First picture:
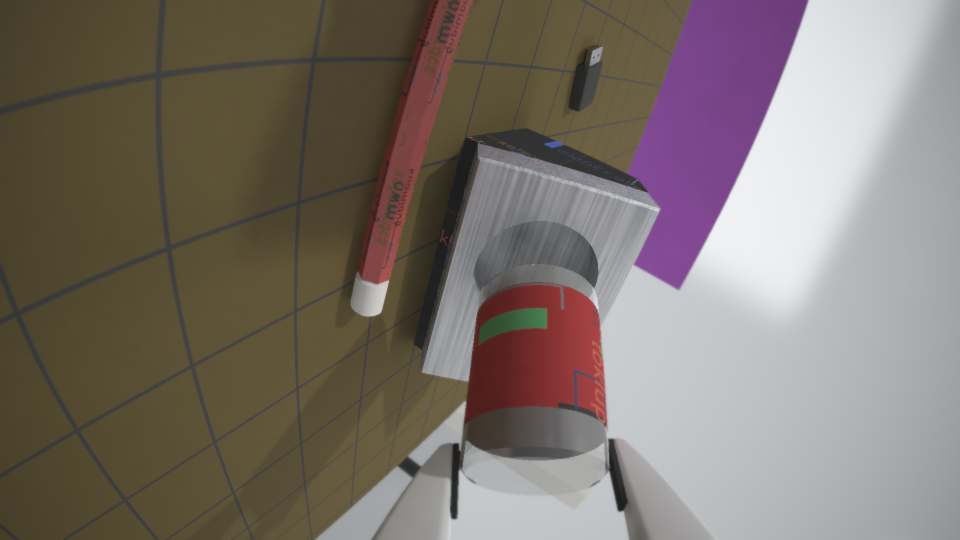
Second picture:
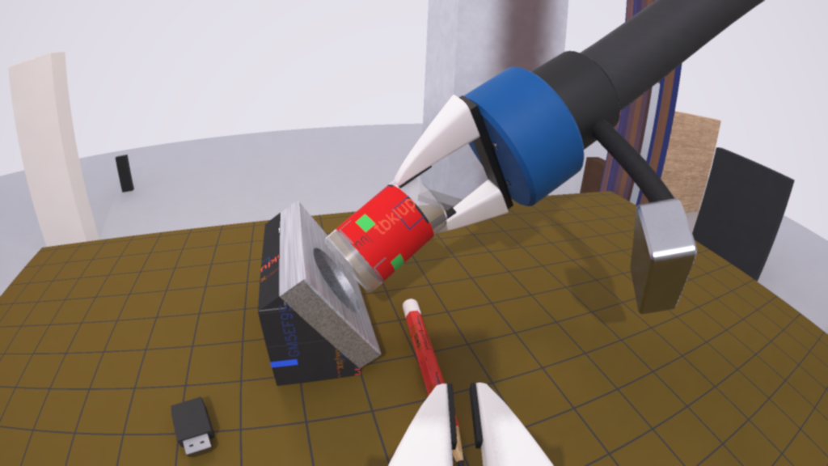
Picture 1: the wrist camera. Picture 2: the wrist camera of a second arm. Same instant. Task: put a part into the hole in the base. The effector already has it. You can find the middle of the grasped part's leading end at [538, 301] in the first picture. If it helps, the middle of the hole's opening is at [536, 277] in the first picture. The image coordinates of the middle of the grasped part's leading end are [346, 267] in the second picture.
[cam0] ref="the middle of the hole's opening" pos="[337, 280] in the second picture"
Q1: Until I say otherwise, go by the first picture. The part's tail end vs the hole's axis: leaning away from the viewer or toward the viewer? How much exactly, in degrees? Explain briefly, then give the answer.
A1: Leading end at [538, 301]
50 mm back along its center line: [535, 430]
If it were straight, that would be at [556, 407]
The difference has a component of 23.2 px away from the viewer
At about 2.08 px/mm, that's 23.2 / 2.08 = 11.2 mm
Its tail end leans asin(11.2 / 50) = 13° that way, so its leading end points toward the viewer
So: away, 13 deg

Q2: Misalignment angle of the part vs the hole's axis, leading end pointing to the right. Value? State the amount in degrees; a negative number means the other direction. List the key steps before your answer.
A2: Leading end at [538, 301]
50 mm back along its center line: [535, 430]
If it were straight, that would be at [556, 407]
The difference has a component of 24.9 px to the left
At about 3.47 px/mm, that's 24.9 / 3.47 = 7.2 mm
Its tail end leans asin(7.2 / 50) = 8° that way, so its leading end points to the right
So: 8

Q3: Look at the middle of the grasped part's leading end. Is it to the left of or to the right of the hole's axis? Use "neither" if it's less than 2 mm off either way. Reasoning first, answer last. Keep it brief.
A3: Leading end at [538, 301], hole at [536, 277]
Gap along the axis ≈ 8.3 mm
Pushed straight in, it lands at [535, 288]
Its miss has a component of 2.7 px to the left
Scale that way ≈ 2.66 px/mm
Offset = 2.7 / 2.66 = 1.0 mm
So: neither

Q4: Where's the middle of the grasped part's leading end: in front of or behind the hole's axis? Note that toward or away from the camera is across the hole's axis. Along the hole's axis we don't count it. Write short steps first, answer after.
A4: The first picture: leading end at [538, 301], hole at [536, 277]
The second picture: leading end at [346, 267], hole at [337, 280]
Let g be the gap along the axis, d the offset away from the first picture's camera, and s the offset to the right in the first picture
s ≈ -1.0 mm
In the first picture it looks 8.5 mm out along the axis: 0.56 g + 0.83 d = 8.5
In the second picture it looks 8.9 mm out along the axis: 0.97 g + 0.12 d - 0.21 s = 8.9
Solving: g = 8.4 mm, d = 4.6 mm
So: behind

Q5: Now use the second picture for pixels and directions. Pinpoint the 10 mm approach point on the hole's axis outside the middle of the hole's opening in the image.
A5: [350, 271]

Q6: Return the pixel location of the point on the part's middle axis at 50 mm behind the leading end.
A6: [407, 214]

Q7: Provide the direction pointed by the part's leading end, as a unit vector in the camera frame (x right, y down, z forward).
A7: [-0.73, 0.65, -0.22]

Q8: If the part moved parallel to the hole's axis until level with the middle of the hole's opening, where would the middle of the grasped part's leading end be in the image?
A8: [335, 274]

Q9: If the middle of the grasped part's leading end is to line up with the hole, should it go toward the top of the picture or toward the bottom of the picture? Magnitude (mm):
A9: down, 3.4 mm

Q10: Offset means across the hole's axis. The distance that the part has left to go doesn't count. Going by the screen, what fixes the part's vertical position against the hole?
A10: Bring it lower

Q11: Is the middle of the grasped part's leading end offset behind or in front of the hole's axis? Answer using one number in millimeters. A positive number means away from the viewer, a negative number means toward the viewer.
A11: 3.3
